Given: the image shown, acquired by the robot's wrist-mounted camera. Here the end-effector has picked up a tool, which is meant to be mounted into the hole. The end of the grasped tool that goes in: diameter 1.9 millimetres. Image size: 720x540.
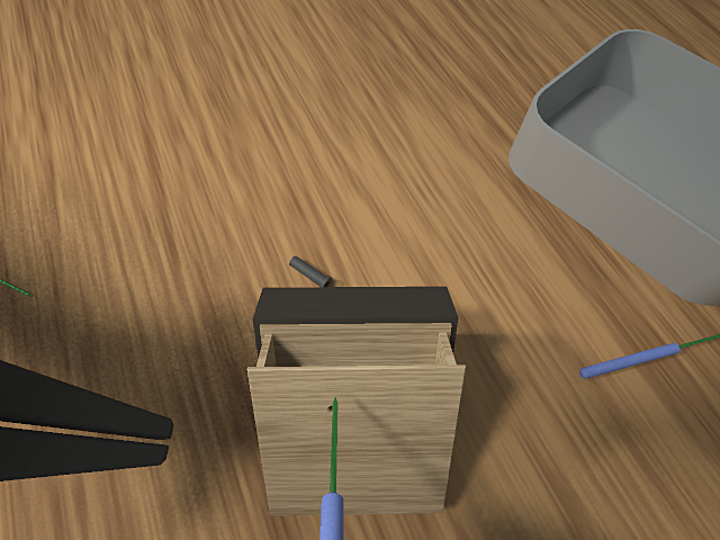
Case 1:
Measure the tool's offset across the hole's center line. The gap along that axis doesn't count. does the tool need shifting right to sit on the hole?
no
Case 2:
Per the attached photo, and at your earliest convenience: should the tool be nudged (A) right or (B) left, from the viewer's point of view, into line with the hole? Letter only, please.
B
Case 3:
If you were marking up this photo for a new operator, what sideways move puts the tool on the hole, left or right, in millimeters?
Left, 0.8 mm
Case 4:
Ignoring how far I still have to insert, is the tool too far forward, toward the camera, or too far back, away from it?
It's too far forward.
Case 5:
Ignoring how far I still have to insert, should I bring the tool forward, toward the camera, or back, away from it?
I should bring it back.
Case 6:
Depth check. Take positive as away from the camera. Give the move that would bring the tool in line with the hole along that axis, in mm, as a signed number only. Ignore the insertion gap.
+15.0
